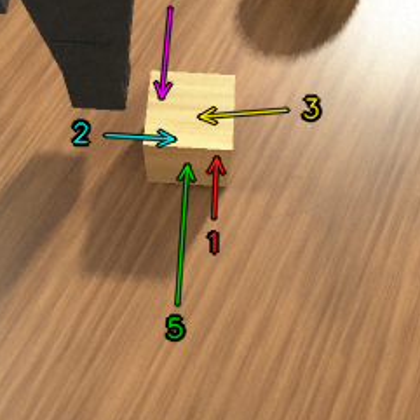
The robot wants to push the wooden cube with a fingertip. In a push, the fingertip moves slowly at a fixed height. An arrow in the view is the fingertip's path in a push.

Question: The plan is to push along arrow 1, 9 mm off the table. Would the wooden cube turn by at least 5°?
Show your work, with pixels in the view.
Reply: The push goes from [213, 218] to [216, 158].
In the view, it goes mostly up.
The center of mass is at [189, 130]. Projected to the push's height, it's at [189, 137].
The push's line passes right of the center of mass.
Pushing up, right of the center of mass, turns it counterclockwise.
Answer: Yes.
